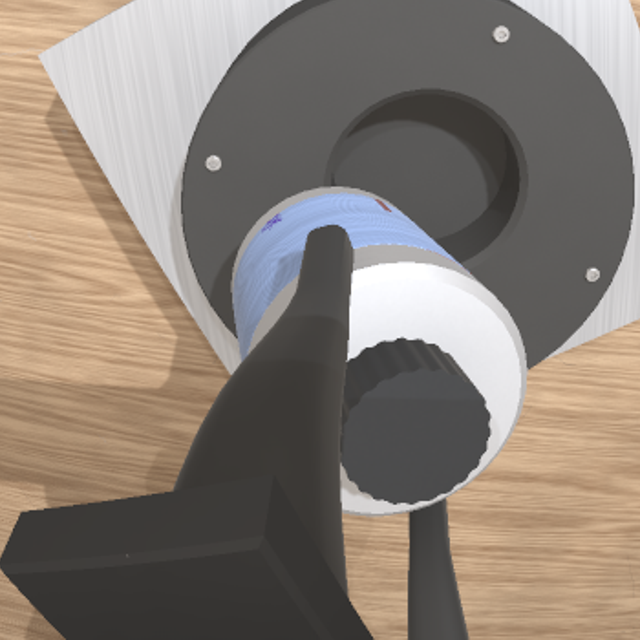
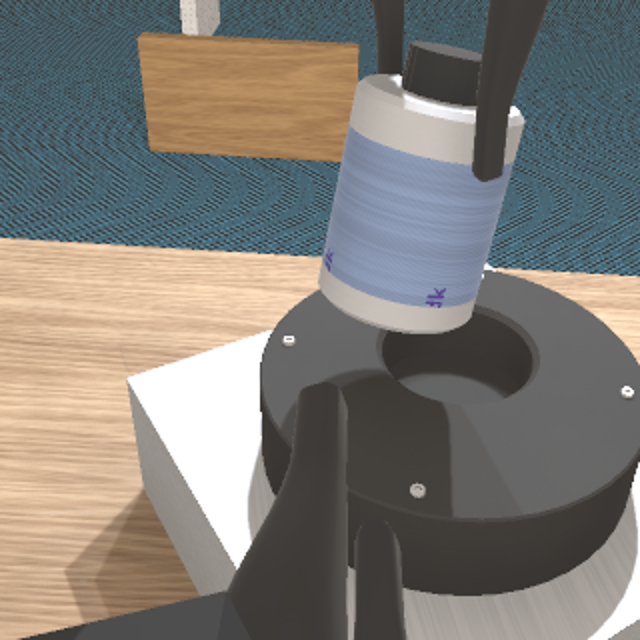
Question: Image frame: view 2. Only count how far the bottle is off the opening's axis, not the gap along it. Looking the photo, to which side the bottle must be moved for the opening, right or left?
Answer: Right

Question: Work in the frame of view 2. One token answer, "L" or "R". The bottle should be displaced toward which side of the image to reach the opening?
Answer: R

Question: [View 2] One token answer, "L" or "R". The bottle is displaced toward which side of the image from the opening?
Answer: L

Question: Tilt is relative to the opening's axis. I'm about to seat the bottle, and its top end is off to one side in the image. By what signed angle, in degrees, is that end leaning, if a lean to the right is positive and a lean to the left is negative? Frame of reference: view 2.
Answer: 8°

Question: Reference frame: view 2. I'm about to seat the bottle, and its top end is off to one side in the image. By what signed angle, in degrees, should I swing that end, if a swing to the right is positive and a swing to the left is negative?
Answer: -8°

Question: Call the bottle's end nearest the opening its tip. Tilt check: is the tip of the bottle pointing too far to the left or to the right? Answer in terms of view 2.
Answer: left

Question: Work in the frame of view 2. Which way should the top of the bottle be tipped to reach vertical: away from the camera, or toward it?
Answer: toward

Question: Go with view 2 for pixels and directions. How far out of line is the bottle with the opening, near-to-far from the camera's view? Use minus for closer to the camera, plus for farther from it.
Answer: -17.8 mm

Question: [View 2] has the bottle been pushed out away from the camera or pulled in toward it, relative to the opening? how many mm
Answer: pulled in toward the camera, 17.8 mm

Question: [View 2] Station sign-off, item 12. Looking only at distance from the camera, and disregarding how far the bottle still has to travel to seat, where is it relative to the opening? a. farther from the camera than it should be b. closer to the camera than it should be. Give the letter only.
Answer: b
